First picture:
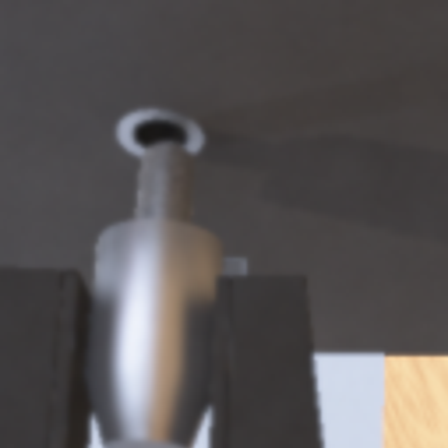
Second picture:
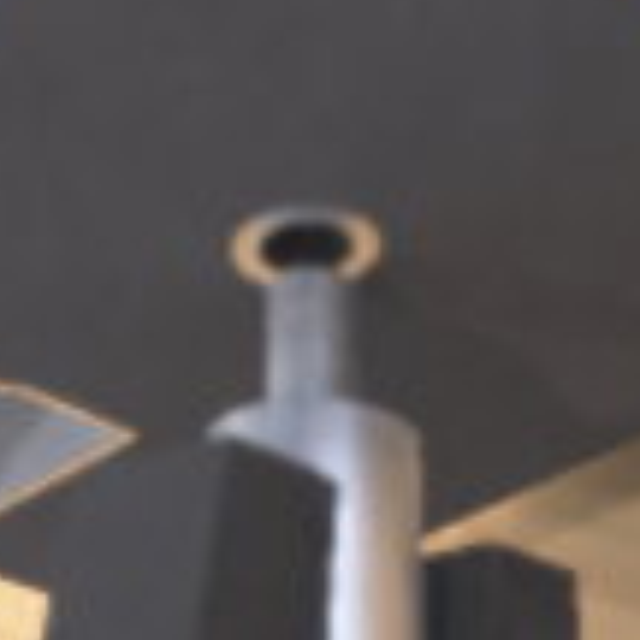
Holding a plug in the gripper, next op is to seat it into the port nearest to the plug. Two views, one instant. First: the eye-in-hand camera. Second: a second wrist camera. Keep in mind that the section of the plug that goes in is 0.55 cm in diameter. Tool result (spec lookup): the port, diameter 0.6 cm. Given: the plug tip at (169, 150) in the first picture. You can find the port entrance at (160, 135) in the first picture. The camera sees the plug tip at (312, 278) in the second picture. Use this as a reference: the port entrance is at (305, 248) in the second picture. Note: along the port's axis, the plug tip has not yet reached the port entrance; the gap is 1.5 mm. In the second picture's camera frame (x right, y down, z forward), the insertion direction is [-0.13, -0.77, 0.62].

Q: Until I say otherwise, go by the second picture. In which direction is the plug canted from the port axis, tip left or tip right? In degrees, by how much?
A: right, 4°
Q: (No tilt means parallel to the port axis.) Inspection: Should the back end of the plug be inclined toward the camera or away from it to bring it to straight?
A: The back end should be inclined 4° toward the camera.
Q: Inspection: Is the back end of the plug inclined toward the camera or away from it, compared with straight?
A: The back end is inclined 4° away from the camera.
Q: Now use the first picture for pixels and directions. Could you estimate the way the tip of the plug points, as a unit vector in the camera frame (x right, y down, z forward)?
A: [0.02, -0.80, 0.60]
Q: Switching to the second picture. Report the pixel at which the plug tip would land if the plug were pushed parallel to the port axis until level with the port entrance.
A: (311, 258)
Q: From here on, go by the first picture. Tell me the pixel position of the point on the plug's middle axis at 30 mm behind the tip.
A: (147, 431)
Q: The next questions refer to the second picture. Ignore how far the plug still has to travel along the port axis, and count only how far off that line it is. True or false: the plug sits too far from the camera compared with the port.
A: True
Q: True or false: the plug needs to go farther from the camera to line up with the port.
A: False
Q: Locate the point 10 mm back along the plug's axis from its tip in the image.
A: (312, 428)
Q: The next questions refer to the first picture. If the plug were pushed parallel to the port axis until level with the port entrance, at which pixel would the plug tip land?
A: (170, 139)
